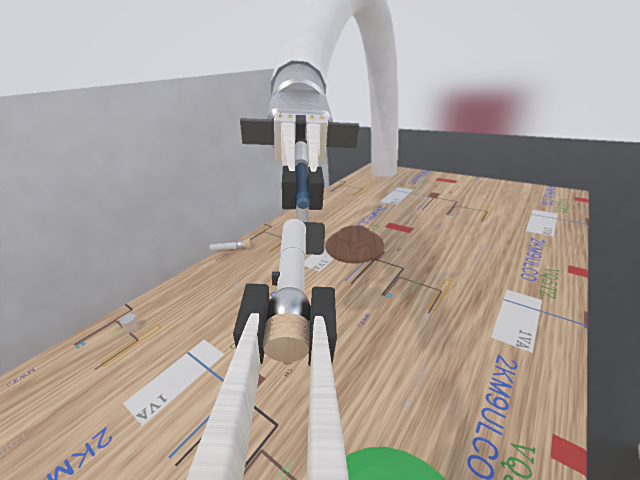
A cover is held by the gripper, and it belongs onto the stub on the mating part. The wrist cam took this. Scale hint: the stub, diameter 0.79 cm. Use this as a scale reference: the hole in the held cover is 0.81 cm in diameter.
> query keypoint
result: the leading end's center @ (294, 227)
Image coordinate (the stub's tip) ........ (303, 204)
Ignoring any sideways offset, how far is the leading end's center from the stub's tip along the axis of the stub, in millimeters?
23.4 mm

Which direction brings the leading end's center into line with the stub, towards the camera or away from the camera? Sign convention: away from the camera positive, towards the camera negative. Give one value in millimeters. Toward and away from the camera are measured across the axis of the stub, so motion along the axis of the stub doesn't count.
0.8

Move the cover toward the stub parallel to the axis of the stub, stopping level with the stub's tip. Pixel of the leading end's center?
(294, 203)

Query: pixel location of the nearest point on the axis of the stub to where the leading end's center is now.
(304, 228)

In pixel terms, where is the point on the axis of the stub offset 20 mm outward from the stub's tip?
(303, 225)
